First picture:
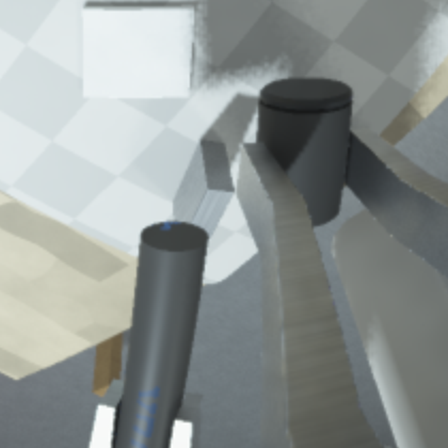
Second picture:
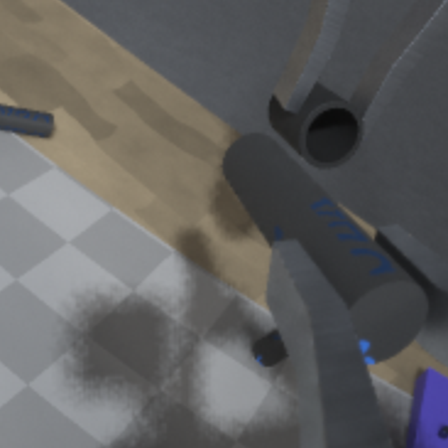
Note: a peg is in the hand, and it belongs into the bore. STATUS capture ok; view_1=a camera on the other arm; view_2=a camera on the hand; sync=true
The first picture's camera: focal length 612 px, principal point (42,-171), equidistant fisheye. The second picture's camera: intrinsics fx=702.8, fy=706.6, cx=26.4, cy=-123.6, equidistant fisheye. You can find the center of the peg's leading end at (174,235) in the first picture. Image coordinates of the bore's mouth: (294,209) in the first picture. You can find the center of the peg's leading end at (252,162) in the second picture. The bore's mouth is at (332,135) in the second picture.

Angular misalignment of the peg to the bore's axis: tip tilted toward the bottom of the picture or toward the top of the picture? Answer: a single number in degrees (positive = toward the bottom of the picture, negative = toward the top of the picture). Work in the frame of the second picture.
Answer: 1
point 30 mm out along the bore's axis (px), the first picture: (280,301)
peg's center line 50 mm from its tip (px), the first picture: (157,367)
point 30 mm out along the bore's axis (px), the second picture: (372,167)
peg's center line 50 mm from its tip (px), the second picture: (309,233)
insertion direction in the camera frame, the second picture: [0.01, 0.03, 1.00]
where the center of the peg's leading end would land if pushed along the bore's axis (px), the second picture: (241,148)
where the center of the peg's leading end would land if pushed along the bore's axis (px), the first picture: (177,197)
